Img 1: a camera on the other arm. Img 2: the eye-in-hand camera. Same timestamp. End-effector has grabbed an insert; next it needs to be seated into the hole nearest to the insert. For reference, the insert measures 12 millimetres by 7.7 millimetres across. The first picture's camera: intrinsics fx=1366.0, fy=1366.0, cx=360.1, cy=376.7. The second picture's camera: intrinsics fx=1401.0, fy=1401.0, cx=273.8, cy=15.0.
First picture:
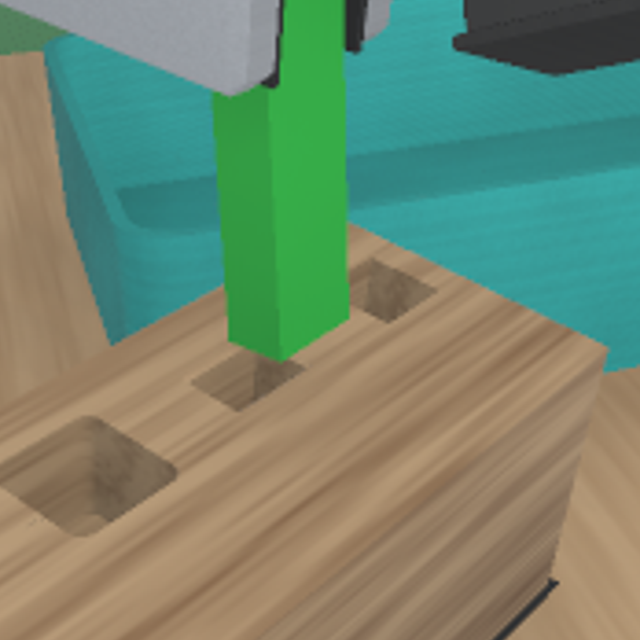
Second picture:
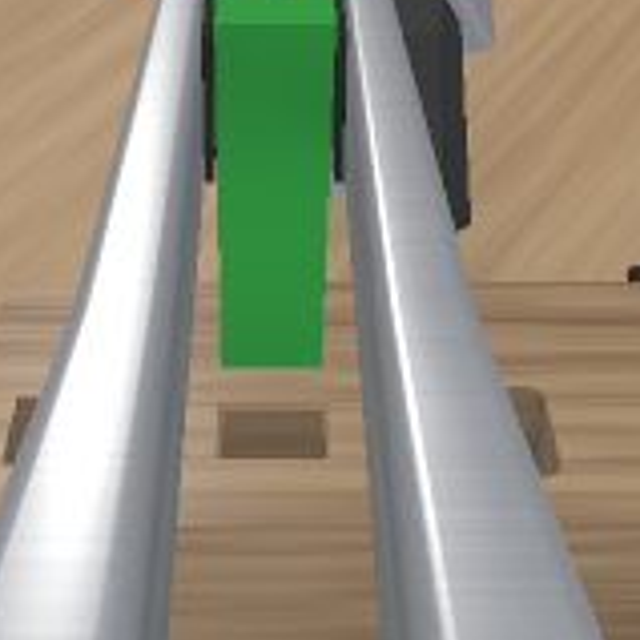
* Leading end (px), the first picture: [289, 330]
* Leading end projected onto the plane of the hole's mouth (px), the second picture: [271, 398]

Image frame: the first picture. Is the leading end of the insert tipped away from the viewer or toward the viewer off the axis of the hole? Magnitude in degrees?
5° toward

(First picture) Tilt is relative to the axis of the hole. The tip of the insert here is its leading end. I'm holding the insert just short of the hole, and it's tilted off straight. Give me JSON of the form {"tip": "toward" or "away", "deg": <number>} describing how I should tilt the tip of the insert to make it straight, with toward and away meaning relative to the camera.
{"tip": "away", "deg": 5}
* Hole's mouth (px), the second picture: [273, 429]

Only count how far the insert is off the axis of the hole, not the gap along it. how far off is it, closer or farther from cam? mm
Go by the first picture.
closer, 3 mm

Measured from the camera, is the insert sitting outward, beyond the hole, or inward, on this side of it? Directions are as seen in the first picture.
Inward
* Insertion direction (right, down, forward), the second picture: [0.00, 0.89, 0.45]
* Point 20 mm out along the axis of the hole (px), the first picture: [258, 224]
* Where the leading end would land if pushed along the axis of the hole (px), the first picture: [284, 390]
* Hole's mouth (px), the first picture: [248, 371]
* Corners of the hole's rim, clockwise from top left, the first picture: [187, 378], [257, 336], [307, 364], [238, 408]
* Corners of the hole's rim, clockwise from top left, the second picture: [222, 406], [323, 406], [325, 454], [220, 454]

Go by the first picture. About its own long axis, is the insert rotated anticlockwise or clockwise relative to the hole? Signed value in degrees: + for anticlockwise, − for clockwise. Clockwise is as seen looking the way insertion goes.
0
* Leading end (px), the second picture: [271, 344]

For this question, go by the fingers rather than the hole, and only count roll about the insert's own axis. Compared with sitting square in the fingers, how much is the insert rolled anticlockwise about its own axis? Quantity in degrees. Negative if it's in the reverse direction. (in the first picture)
0
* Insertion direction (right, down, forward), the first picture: [-0.10, 0.80, 0.59]
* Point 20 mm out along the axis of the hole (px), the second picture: [273, 295]
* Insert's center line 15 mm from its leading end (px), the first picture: [284, 208]

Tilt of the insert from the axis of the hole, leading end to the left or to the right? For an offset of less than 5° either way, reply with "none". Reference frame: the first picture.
Right
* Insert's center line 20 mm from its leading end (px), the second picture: [272, 221]
